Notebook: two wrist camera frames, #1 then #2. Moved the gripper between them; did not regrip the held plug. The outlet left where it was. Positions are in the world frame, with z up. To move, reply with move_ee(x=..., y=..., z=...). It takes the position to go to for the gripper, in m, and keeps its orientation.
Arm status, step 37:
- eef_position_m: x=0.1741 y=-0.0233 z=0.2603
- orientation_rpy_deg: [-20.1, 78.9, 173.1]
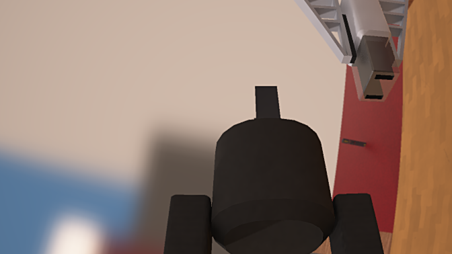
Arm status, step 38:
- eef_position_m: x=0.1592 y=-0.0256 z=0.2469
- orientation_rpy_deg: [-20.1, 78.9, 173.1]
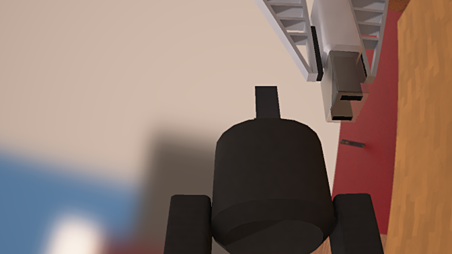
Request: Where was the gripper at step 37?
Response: x=0.1741 y=-0.0233 z=0.2603
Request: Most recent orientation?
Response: [-20.1, 78.9, 173.1]
